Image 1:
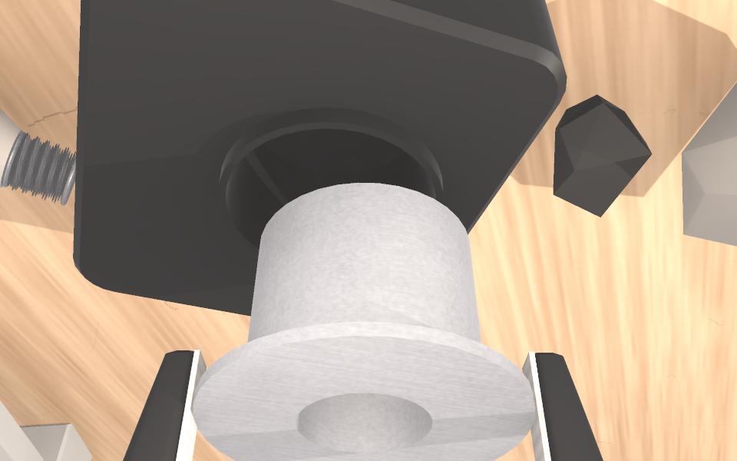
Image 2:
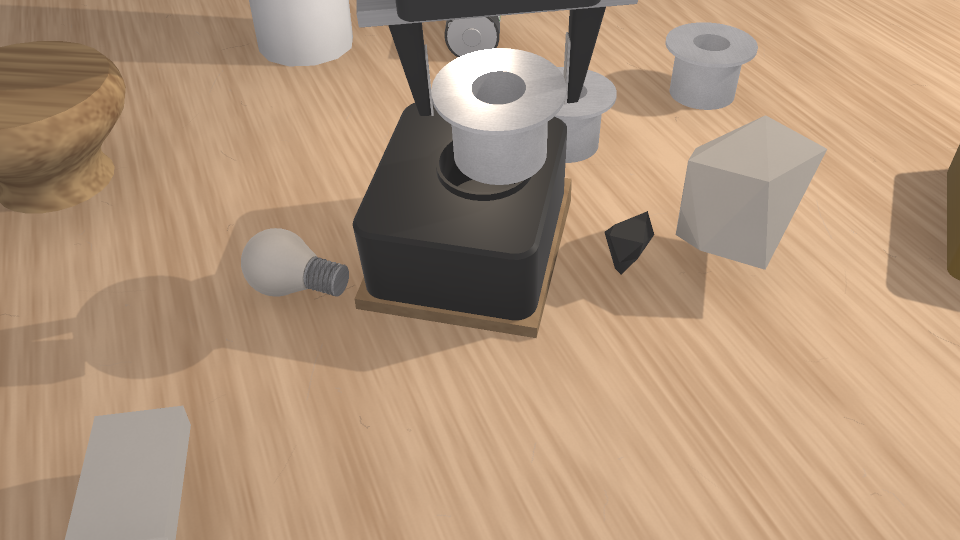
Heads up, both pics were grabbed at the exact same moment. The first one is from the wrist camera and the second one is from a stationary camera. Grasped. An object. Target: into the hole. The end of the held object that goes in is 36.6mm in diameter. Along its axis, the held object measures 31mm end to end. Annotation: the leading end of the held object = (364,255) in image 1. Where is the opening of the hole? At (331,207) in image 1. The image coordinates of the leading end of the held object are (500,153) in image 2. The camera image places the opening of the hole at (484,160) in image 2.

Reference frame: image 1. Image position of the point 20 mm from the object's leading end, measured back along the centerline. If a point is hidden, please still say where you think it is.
(364,356)
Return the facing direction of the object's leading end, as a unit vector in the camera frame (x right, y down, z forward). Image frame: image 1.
[0.00, -0.77, 0.64]
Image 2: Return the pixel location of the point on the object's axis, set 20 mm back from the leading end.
(499,112)
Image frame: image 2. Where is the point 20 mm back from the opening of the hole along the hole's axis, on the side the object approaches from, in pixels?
(482,121)
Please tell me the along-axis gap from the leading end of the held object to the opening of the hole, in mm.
7
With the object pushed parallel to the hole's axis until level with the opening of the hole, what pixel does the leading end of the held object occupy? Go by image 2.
(500,166)
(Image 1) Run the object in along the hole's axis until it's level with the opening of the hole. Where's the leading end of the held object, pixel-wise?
(365,223)
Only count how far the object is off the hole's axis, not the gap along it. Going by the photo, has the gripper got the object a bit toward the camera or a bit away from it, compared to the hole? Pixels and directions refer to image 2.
A bit toward the camera, 4 mm.
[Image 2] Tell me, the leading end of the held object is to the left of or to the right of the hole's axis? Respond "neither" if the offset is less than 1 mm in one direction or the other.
Right
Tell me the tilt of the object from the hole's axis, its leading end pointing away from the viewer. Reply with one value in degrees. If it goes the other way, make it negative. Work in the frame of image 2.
0.0
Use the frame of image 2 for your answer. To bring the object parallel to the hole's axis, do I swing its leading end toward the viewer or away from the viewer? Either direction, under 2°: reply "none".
none
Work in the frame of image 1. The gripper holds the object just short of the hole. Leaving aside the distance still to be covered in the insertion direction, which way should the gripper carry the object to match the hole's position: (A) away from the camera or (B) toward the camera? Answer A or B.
B
